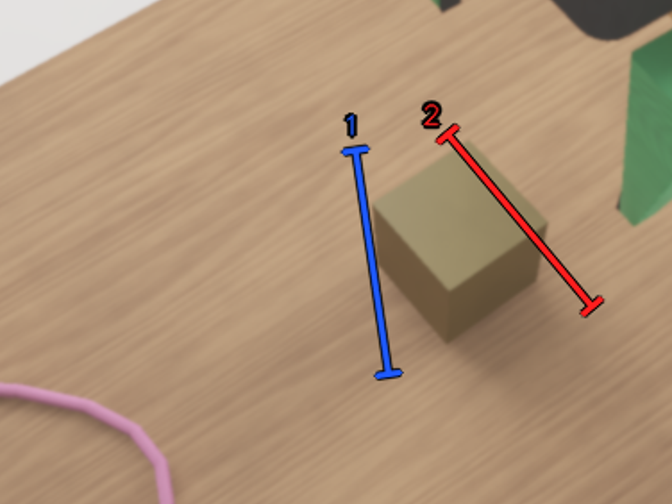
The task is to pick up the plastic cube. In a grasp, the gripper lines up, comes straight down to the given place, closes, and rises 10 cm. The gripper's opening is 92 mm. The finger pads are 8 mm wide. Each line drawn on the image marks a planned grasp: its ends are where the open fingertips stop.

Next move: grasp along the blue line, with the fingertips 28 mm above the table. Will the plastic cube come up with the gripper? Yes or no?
No
